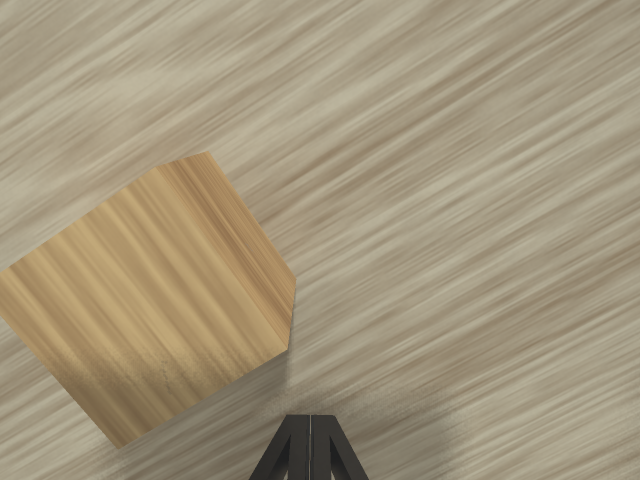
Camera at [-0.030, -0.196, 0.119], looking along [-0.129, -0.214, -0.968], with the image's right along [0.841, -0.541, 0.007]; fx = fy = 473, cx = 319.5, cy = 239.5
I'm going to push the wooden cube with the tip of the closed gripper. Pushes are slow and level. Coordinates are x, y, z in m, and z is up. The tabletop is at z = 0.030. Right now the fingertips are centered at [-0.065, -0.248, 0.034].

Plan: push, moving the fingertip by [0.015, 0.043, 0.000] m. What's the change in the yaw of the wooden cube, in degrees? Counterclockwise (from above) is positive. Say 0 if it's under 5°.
36
